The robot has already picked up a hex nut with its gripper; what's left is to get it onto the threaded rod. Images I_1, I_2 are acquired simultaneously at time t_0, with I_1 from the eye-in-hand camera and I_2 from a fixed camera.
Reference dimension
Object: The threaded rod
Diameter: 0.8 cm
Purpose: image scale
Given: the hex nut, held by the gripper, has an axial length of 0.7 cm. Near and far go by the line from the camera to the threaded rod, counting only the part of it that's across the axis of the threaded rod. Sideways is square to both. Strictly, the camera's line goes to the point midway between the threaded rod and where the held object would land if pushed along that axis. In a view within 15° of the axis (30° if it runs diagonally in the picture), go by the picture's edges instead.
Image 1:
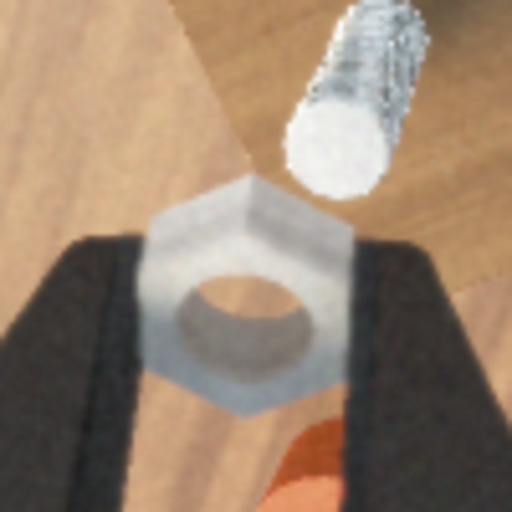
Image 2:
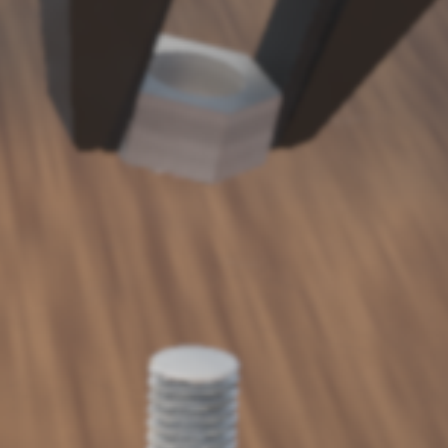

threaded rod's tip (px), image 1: [336, 151]
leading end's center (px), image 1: [253, 265]
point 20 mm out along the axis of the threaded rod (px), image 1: [293, 256]
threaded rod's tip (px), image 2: [194, 361]
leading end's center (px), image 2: [178, 145]
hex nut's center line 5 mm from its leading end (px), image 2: [190, 92]
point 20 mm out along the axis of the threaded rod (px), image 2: [203, 140]
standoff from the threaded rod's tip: 20 mm
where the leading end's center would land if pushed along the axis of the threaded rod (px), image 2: [171, 368]
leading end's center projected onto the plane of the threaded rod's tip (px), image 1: [301, 159]
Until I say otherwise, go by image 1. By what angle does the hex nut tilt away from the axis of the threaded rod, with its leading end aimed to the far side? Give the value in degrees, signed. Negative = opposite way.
-10.0
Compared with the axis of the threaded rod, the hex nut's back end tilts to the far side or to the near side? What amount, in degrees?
10.0° to the far side
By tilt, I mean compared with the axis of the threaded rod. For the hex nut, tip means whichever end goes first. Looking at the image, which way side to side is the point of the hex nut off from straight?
Left
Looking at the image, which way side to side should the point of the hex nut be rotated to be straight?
Right
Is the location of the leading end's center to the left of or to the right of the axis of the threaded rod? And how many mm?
2 mm left
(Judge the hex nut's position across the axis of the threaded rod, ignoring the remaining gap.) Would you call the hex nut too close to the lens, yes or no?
No
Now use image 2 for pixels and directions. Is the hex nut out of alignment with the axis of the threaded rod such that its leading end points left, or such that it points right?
left
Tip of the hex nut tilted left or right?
Left
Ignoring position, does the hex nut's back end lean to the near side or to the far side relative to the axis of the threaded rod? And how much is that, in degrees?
9.3° to the near side
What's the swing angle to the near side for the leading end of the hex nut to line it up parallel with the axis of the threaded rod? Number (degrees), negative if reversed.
9.3
